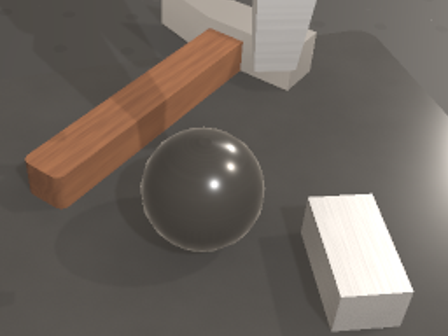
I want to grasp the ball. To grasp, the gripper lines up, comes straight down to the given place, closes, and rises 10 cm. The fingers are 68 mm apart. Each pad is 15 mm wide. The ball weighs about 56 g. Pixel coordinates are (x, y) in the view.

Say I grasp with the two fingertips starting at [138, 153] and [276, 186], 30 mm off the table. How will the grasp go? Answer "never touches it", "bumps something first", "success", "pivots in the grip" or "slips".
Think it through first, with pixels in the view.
Way in: clear.
The fingers overlap it by 26 mm from their tips.
Width at the pads: 54 mm
Once gripped, the pads press on it about 15° from head-on.
Weight: about 56 g
Center of mass: [202, 189], 12 mm horizontally from the middle of where it's gripped
The pads can hold that.
Answer: success
